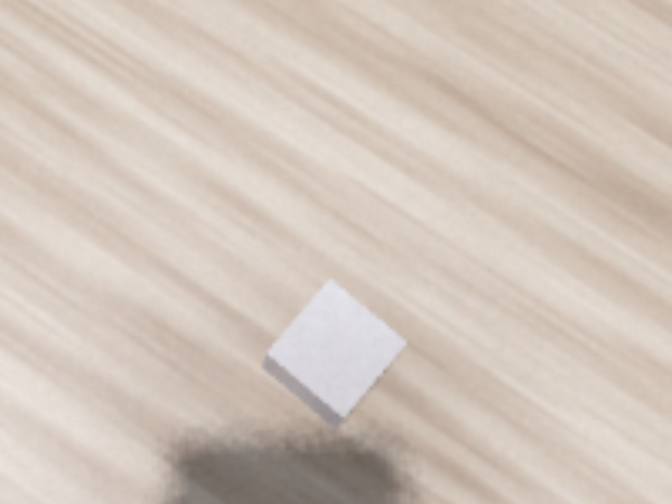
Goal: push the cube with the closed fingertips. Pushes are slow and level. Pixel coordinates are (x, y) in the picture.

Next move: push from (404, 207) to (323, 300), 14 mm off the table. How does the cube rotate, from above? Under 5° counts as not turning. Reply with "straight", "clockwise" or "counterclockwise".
counterclockwise
